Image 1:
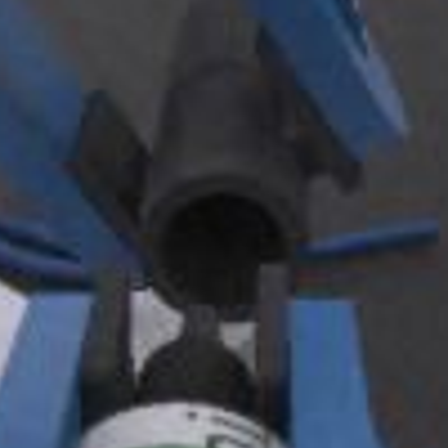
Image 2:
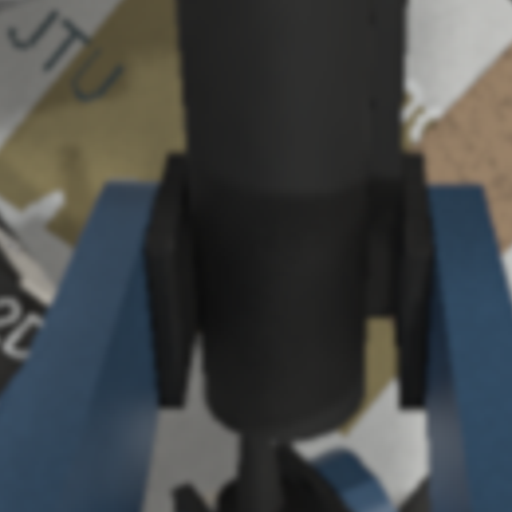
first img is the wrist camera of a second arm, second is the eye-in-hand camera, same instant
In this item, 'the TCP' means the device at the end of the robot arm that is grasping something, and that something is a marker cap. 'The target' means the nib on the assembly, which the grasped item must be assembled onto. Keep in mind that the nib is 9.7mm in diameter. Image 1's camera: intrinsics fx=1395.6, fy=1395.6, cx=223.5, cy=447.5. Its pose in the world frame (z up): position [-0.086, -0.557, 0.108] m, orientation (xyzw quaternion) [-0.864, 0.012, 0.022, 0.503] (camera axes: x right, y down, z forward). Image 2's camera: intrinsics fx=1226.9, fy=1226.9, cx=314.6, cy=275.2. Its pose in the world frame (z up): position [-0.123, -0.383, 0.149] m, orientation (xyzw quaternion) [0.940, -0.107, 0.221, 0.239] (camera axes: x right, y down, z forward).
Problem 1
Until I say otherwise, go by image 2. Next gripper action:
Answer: Move the marker cap 3 mm left and 2 mm away from the camera. Then slide it straight on.
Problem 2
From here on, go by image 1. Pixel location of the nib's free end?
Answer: (201, 319)
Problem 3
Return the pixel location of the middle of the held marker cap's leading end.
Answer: (223, 251)
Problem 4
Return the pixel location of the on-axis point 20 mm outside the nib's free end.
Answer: (212, 208)
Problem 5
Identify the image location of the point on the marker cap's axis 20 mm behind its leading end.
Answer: (231, 151)
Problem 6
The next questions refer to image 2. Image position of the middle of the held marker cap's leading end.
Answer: (284, 391)
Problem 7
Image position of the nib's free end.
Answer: (255, 426)
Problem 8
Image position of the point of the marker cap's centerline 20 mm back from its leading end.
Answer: (280, 200)
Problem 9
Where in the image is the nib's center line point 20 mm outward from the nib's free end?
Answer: (247, 248)
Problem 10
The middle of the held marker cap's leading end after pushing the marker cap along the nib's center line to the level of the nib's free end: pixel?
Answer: (285, 439)
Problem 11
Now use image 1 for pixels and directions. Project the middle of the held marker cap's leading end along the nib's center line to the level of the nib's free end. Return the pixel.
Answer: (220, 286)
